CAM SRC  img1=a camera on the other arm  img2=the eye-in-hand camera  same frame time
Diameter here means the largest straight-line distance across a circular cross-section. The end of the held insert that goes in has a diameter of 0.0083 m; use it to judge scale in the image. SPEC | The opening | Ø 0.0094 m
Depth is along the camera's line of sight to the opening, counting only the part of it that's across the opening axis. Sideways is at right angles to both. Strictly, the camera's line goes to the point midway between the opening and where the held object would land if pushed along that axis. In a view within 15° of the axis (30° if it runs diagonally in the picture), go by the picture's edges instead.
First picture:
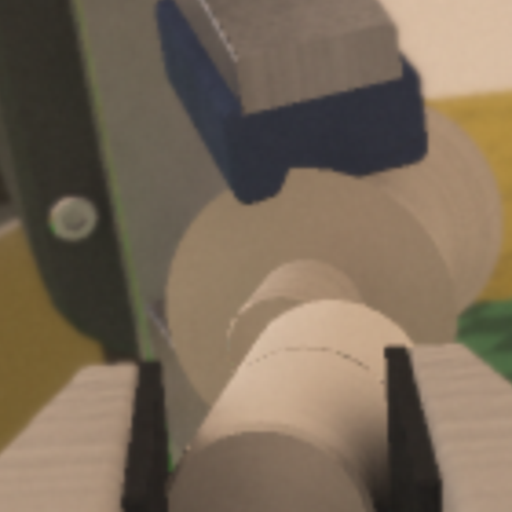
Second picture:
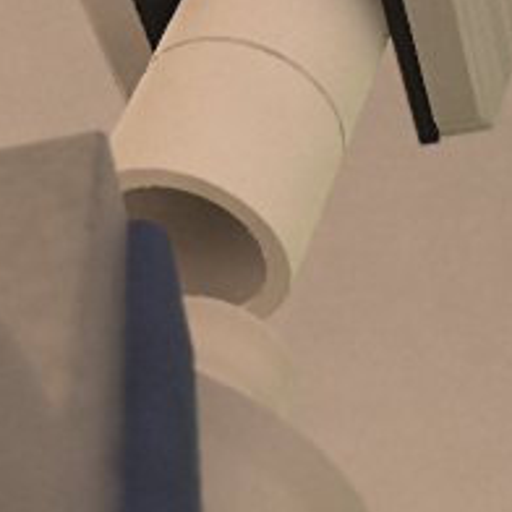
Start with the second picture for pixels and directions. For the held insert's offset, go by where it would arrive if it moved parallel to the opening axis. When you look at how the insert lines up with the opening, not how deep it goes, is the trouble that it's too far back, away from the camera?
No

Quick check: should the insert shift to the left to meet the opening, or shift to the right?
It should shift to the left.
